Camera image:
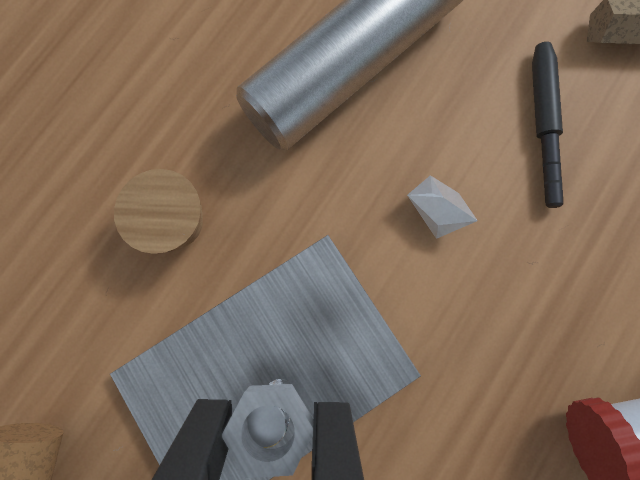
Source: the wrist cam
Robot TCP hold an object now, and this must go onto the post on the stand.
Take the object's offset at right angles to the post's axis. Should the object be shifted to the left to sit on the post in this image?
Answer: Yes
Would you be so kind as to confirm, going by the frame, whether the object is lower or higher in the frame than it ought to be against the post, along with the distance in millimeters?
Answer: Higher, 1 mm
